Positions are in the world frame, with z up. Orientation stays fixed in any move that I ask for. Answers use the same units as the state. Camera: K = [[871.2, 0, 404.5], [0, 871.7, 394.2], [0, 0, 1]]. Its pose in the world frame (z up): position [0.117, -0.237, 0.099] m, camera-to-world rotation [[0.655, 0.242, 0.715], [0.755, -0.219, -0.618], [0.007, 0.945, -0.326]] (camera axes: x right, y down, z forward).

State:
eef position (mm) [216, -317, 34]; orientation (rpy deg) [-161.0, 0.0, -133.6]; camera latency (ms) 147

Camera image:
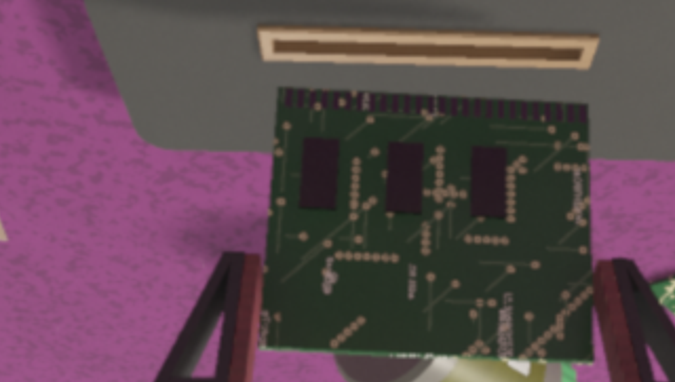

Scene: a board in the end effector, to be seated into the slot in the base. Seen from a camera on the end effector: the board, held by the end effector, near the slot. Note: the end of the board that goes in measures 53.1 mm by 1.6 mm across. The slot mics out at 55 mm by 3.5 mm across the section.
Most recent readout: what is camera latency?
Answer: 147 ms
